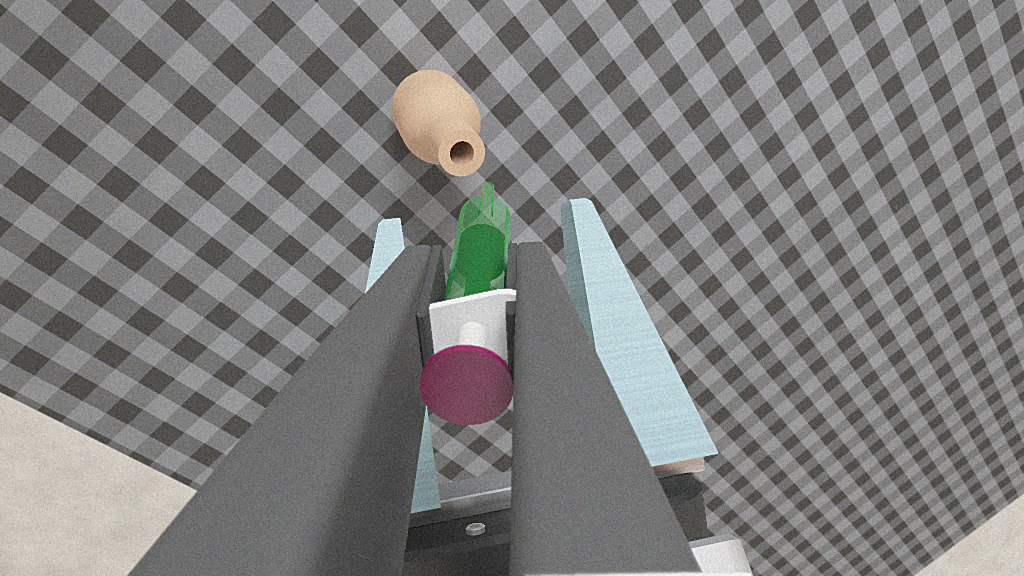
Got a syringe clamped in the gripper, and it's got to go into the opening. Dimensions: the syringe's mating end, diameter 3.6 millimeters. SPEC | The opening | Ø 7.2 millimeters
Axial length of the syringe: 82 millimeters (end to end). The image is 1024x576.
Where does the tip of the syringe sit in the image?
x=488, y=187
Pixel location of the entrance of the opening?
x=461, y=153
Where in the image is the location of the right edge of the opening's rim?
x=474, y=152
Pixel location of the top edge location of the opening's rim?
x=461, y=141
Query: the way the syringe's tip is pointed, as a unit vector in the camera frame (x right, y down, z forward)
[0.01, -0.50, 0.86]
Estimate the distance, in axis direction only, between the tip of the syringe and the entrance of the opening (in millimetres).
30.0 mm
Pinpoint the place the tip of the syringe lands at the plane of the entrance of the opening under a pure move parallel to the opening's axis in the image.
x=462, y=152
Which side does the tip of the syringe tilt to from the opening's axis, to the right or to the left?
Right
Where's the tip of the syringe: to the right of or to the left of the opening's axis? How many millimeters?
Right, 0.3 mm
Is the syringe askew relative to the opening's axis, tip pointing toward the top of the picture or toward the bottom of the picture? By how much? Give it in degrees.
Up, 1 degree
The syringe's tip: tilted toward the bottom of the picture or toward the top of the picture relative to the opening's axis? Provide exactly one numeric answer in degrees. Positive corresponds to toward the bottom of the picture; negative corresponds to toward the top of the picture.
-1
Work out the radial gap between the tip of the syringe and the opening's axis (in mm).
0.4 mm
